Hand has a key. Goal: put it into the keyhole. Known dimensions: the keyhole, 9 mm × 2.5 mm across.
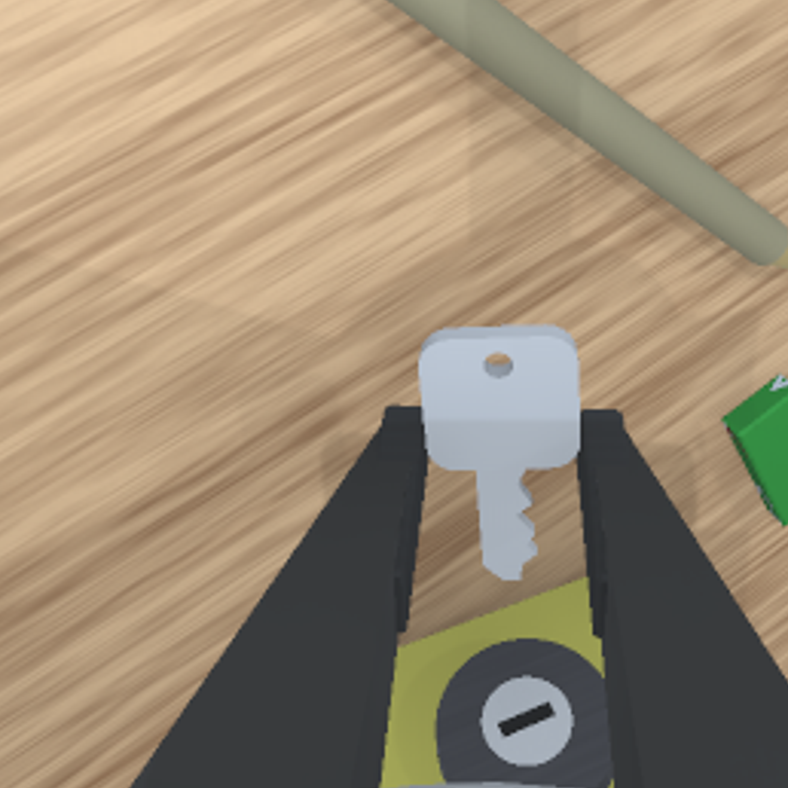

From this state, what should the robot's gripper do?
Roll the key 23° anticlockwise, as seen from its back end. Move the key 1.0 mm to the right and 2.8 mm nearer to the camera. Then guide it straight in.
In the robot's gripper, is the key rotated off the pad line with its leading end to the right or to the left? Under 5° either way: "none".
none
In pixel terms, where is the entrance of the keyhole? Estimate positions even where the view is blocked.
x=526, y=719
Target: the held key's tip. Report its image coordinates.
x=511, y=575
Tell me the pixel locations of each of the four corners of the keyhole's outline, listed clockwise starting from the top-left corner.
x=497, y=723, x=549, y=701, x=556, y=715, x=503, y=738
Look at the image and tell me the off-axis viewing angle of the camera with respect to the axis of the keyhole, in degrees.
36°
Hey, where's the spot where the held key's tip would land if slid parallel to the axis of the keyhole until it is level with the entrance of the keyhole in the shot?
x=519, y=702
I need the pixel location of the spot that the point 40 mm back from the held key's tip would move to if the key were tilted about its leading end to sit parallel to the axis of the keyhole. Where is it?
x=498, y=347
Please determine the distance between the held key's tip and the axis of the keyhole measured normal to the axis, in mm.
3.0 mm
